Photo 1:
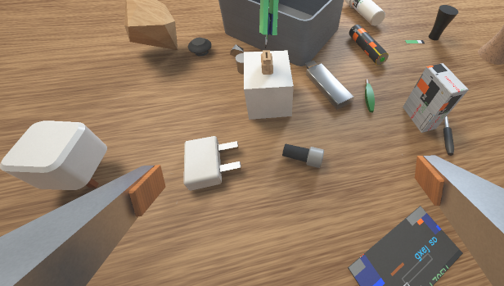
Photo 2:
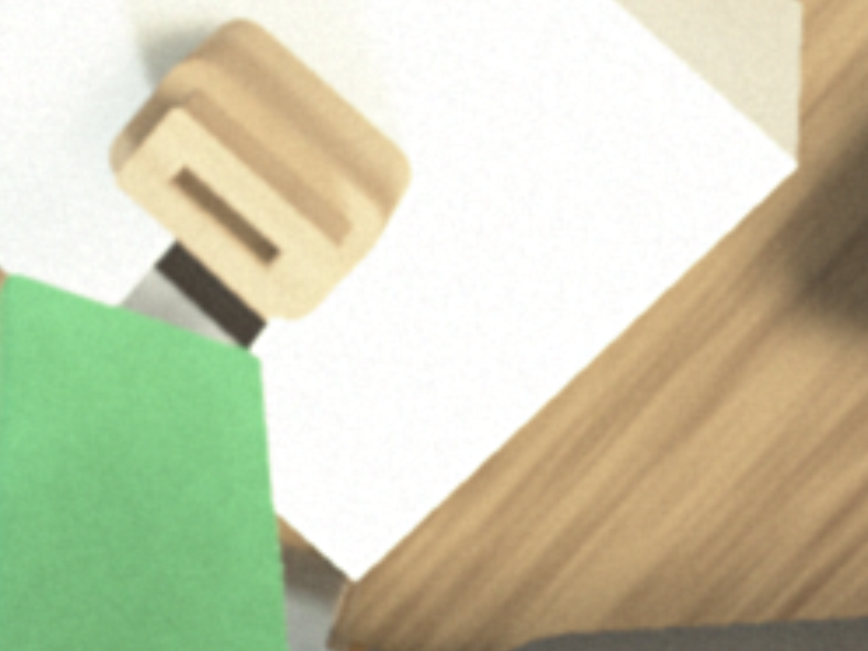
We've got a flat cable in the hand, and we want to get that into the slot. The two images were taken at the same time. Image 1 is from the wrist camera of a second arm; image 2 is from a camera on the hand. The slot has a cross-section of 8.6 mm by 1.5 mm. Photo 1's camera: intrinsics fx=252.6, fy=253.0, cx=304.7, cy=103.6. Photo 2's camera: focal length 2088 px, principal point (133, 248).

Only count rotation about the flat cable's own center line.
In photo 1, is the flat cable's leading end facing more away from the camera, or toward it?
Away
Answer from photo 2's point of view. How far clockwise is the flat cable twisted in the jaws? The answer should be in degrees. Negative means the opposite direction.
8
